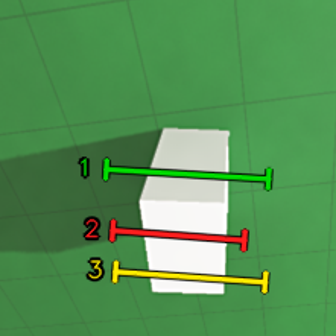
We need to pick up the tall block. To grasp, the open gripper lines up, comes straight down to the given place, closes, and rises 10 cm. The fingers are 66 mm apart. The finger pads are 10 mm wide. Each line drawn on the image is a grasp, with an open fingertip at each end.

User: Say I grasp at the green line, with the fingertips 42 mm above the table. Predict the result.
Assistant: It's held firmly, and lifts cleanly.
